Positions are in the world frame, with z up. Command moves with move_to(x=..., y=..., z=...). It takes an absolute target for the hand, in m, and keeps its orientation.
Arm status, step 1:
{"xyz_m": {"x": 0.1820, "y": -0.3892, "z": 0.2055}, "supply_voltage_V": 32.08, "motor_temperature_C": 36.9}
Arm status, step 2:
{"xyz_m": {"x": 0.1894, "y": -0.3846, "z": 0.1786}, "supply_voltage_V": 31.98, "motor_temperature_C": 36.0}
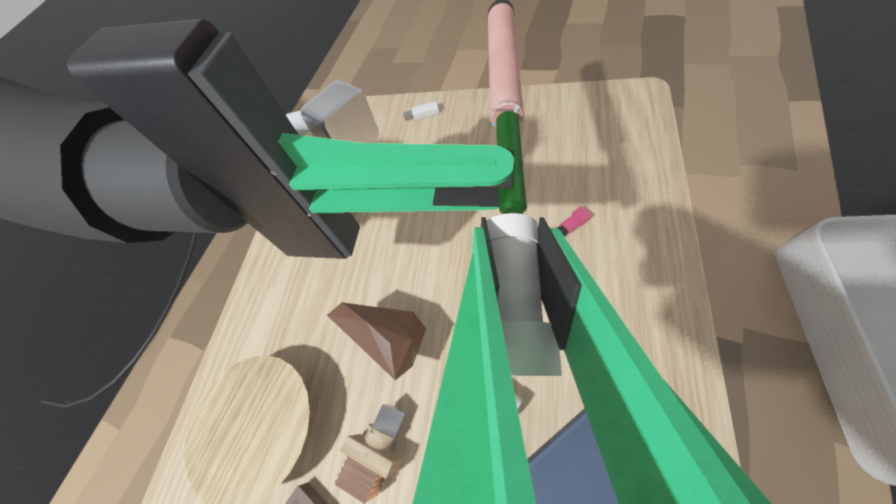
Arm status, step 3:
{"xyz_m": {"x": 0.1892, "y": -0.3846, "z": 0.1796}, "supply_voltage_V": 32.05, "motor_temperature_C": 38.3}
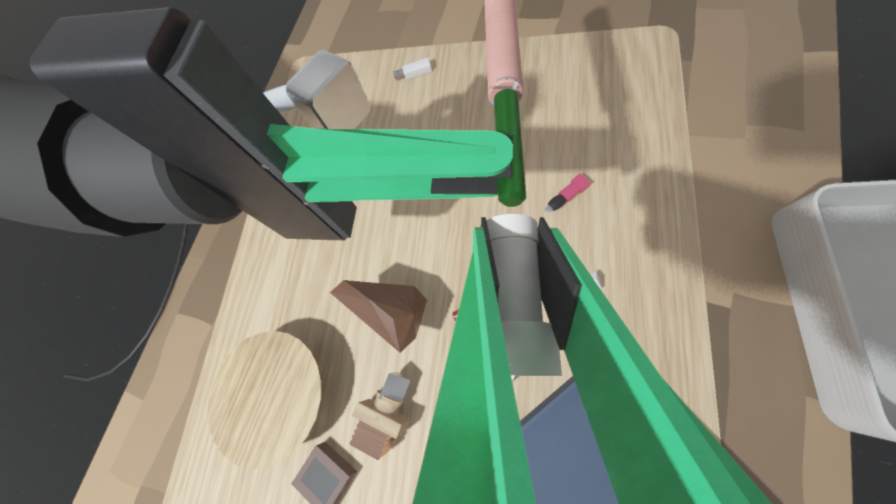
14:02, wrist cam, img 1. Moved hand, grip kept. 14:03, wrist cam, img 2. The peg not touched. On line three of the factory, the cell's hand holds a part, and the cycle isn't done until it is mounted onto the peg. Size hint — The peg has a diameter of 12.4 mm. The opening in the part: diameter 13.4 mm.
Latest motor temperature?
38.3 C

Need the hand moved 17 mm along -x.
move_to(x=0.1722, y=-0.3846, z=0.1796)
